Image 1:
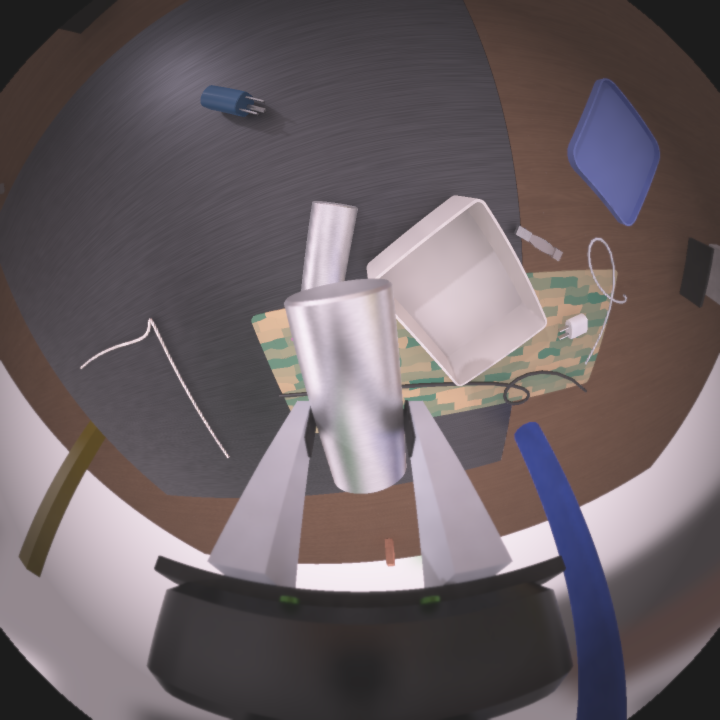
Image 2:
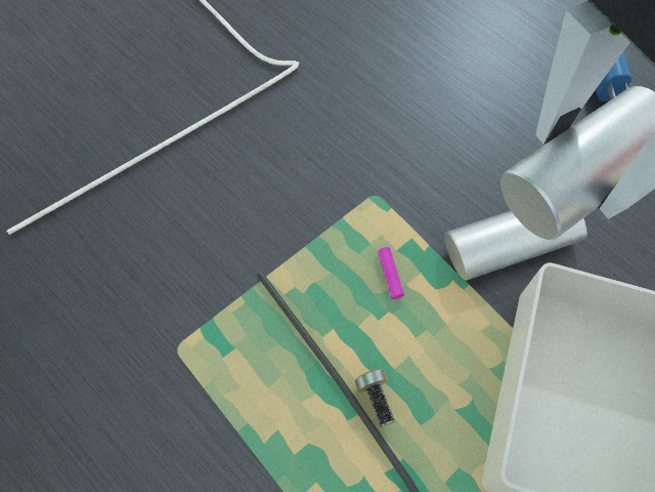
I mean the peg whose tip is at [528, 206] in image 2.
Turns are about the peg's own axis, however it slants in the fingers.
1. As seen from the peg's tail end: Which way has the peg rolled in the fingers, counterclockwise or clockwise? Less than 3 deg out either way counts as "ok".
Counterclockwise
